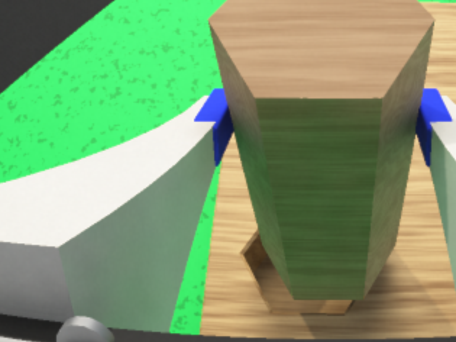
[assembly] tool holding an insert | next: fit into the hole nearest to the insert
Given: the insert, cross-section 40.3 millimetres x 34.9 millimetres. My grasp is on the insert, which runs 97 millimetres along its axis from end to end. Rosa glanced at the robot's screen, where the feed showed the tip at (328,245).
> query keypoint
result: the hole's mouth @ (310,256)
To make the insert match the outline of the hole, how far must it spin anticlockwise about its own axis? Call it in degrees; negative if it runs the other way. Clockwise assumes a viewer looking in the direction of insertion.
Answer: -1
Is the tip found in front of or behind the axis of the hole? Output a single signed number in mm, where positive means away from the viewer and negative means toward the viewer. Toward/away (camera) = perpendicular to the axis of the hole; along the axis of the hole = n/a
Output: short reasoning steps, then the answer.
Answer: Tip at (328,245), hole at (310,256)
Gap along the axis ≈ 6.2 mm
Pushed straight in, it lands at (329,253)
Its miss has a component of 1.1 px away from the viewer
Scale that way ≈ 2.94 px/mm
Offset = 1.1 / 2.94 = 0.4 mm
=> 0.4
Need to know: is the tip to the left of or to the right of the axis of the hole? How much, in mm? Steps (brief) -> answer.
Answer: Tip at (328,245), hole at (310,256)
Gap along the axis ≈ 6.2 mm
Pushed straight in, it lands at (329,253)
Its miss has a component of 18.8 px to the right
Scale that way ≈ 3.23 px/mm
Offset = 18.8 / 3.23 = 5.8 mm
=> 5.8 mm right
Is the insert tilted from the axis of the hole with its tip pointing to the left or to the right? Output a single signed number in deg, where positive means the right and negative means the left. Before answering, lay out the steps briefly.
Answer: Tip at (328,245)
50 mm back along its center line: (325,159)
If it were straight, that would be at (325,159)
The difference has a component of 0.0 px to the right
At about 4.28 px/mm, that's 0.0 / 4.28 = 0.0 mm
Its top leans asin(0.0 / 50) = 0° that way
=> 0
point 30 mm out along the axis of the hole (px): (305,212)
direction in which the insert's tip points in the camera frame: [0.00, 0.63, 0.77]
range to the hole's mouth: 19.7 cm
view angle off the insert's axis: 24 degrees
